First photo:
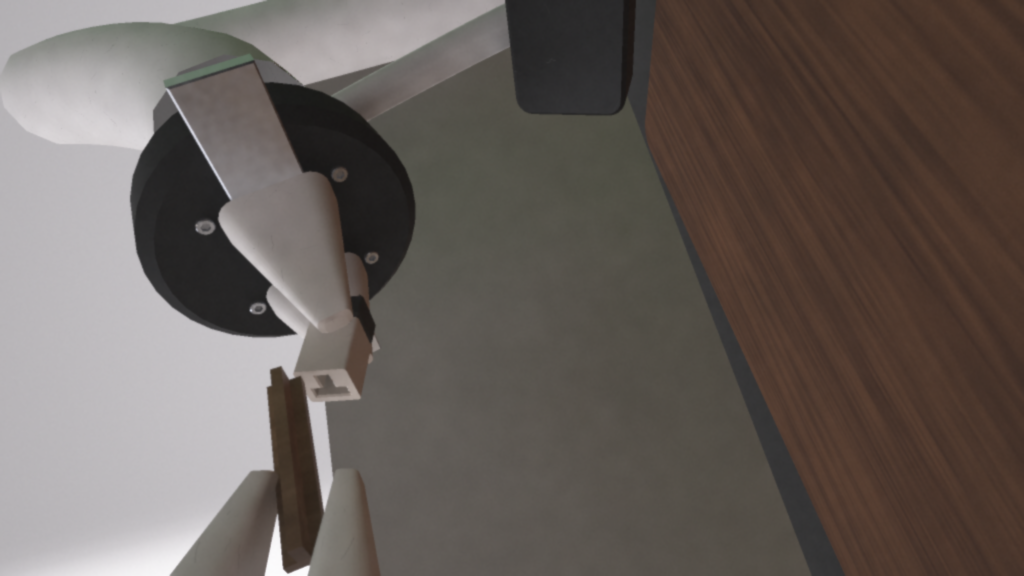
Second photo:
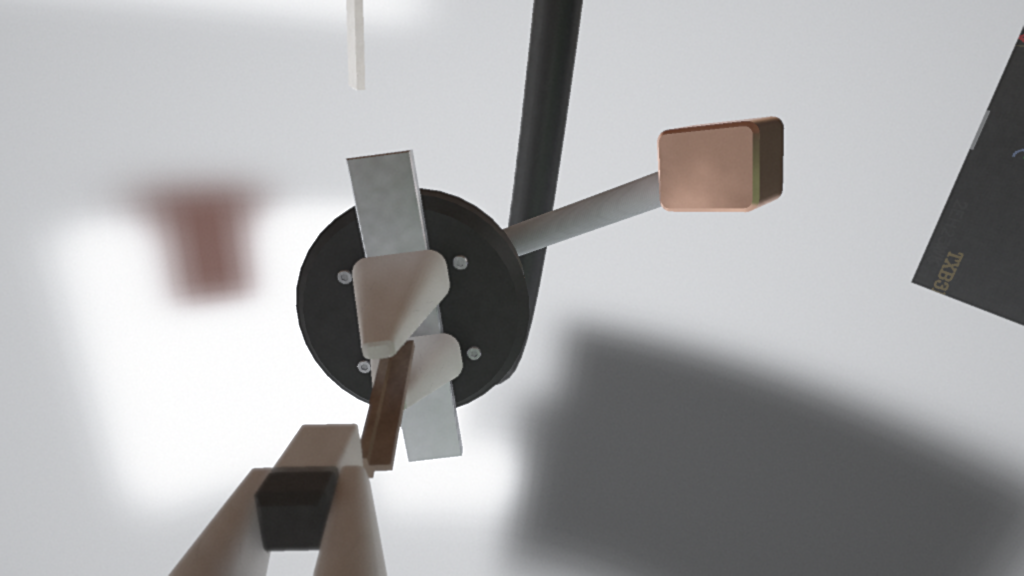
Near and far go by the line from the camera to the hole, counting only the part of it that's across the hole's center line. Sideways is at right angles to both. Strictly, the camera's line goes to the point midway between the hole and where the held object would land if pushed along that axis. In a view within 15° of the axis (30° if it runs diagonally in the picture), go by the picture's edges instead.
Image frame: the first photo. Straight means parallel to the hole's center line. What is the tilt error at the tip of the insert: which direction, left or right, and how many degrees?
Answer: Left, 18°
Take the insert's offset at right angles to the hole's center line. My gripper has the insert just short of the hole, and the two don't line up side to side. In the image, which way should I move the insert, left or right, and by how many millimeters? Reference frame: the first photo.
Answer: Right, 10.3 mm
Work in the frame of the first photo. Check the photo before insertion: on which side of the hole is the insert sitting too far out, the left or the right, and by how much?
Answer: The left, 10.3 mm
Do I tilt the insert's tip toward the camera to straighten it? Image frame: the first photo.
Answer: Yes.
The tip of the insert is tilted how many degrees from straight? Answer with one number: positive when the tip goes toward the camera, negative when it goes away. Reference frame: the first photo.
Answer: -11°
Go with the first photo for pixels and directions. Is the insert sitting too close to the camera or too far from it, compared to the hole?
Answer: Too close
